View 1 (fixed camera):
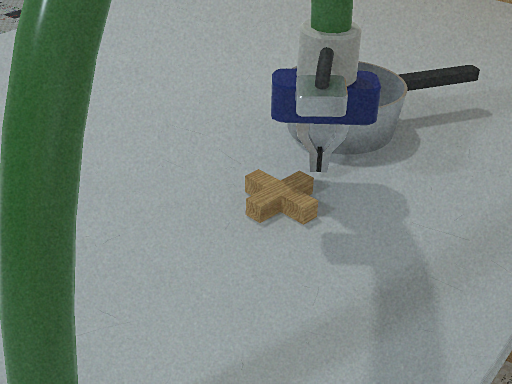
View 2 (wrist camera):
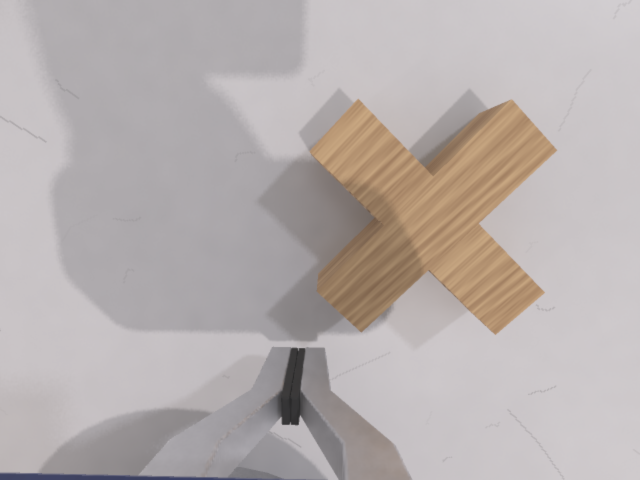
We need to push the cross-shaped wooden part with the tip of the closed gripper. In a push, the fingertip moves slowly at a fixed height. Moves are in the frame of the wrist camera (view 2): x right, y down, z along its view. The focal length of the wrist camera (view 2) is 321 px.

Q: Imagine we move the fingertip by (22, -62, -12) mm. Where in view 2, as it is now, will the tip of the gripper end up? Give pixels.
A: (360, 184)

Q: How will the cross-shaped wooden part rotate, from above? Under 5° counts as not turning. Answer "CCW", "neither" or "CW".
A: CW
